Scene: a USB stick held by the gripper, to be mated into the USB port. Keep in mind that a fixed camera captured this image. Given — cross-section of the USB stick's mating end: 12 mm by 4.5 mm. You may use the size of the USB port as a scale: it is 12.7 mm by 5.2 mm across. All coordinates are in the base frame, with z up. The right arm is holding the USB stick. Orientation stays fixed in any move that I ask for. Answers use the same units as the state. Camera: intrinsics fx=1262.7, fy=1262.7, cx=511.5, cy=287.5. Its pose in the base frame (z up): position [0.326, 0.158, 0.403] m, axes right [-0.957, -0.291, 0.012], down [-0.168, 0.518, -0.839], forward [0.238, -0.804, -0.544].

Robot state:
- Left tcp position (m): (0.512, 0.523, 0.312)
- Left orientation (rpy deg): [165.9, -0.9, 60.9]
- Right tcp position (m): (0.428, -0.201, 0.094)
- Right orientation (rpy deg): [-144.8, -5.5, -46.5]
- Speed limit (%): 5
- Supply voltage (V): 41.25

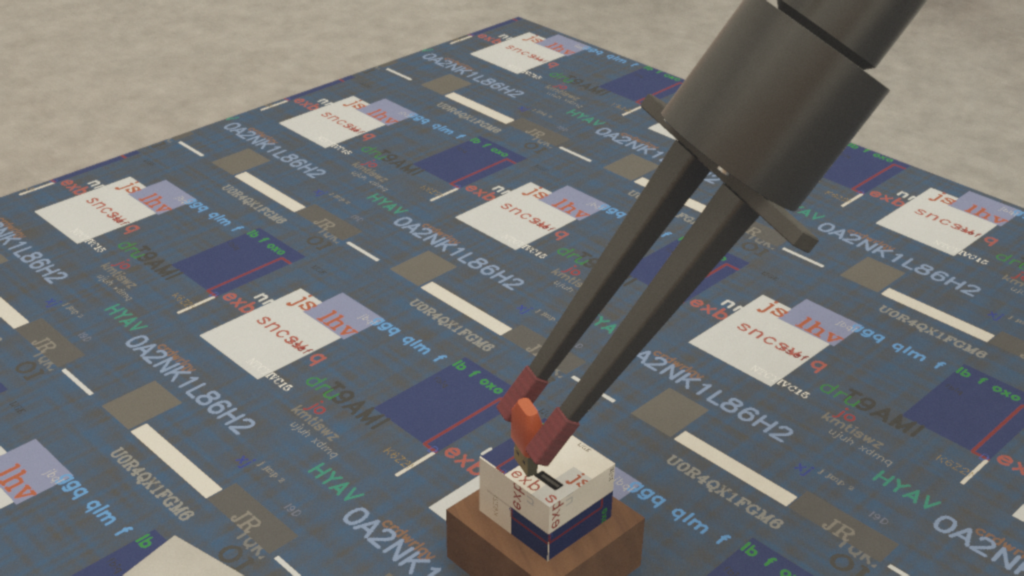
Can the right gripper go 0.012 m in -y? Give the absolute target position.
(0.428, -0.213, 0.094)
